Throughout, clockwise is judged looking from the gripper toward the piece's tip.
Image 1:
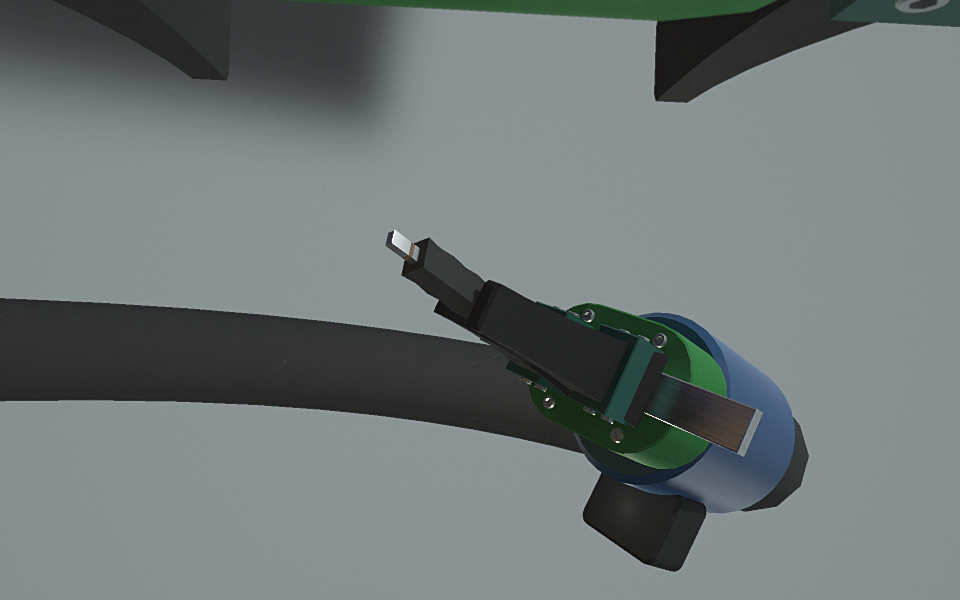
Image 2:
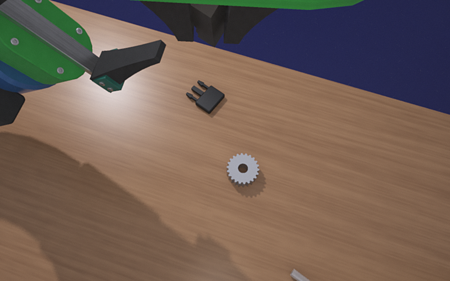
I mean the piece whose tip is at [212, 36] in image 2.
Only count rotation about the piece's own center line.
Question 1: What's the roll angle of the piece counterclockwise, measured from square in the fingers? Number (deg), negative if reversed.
-30
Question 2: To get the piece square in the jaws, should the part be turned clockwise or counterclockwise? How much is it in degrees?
counterclockwise, 30°
